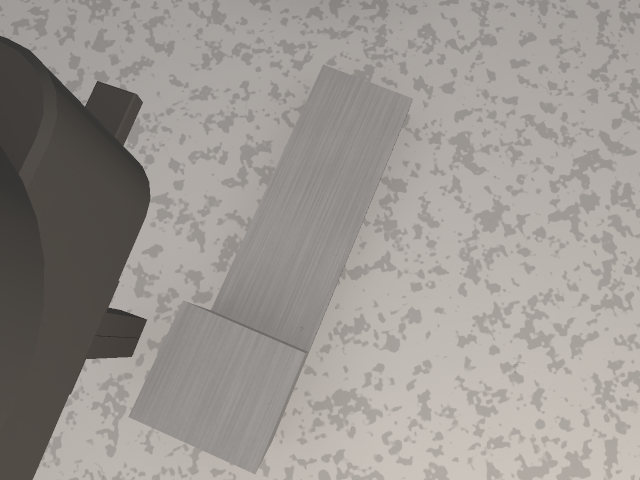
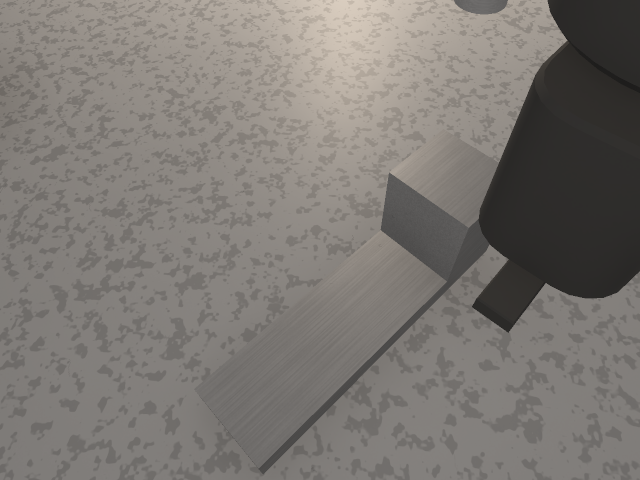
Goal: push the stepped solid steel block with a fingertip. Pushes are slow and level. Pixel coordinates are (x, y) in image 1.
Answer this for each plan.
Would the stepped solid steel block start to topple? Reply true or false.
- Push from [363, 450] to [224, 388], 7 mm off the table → false
